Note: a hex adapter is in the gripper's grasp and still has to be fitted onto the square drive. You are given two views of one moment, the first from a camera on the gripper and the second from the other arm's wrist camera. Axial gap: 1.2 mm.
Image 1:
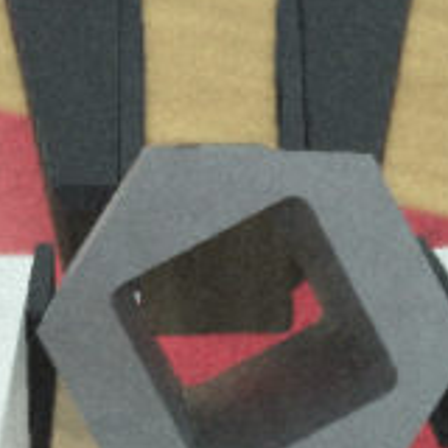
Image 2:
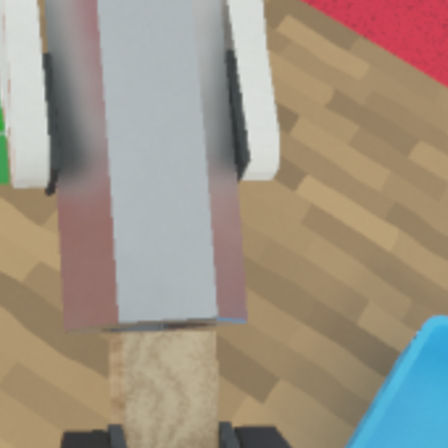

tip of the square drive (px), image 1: (215, 258)
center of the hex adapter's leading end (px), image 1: (218, 283)
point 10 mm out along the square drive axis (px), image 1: (216, 267)
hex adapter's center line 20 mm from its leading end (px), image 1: (230, 301)
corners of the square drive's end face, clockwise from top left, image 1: (137, 183), (291, 180), (293, 333), (140, 336)
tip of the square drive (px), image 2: (161, 335)
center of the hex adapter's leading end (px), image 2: (156, 327)
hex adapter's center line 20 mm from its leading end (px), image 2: (147, 183)
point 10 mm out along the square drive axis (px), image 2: (158, 261)
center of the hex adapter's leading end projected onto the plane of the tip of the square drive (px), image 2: (157, 336)
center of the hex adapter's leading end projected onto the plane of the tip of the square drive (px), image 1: (218, 282)
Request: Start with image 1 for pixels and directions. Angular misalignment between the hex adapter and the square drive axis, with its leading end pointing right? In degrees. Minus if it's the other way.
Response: -2
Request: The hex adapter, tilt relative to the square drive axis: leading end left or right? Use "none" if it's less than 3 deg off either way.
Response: none
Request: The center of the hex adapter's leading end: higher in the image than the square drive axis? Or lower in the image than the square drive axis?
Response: lower
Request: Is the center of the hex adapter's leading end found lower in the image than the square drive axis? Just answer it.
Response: yes
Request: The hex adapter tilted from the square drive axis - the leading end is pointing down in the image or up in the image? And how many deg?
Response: 1 deg down
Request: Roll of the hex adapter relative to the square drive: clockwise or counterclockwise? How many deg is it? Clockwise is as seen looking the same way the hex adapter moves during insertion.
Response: 27 deg counterclockwise
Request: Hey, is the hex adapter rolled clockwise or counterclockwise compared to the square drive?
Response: counterclockwise
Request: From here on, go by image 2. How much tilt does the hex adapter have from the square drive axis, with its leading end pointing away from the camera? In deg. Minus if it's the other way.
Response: 1
